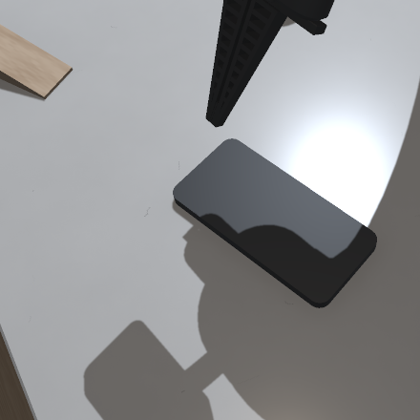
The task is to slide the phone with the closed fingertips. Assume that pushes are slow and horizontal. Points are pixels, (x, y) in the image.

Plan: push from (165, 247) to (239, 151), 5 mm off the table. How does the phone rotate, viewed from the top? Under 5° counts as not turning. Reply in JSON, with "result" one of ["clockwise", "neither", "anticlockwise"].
{"result": "clockwise"}
